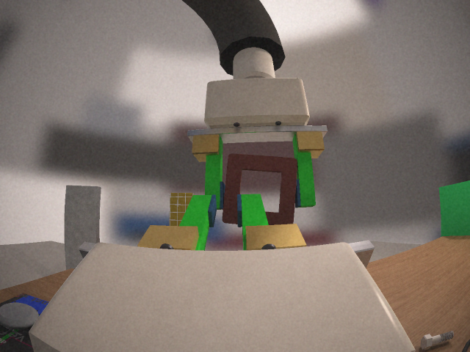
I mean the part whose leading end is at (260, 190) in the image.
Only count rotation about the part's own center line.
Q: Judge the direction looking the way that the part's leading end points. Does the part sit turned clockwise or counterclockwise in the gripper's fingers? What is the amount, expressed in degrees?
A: 6° counterclockwise

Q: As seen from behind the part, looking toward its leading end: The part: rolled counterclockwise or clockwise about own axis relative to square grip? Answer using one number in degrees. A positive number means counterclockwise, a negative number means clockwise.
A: 6

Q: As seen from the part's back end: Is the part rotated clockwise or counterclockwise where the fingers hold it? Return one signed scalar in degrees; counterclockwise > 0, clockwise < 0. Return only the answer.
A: 6

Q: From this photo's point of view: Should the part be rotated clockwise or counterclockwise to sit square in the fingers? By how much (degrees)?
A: 6° counterclockwise
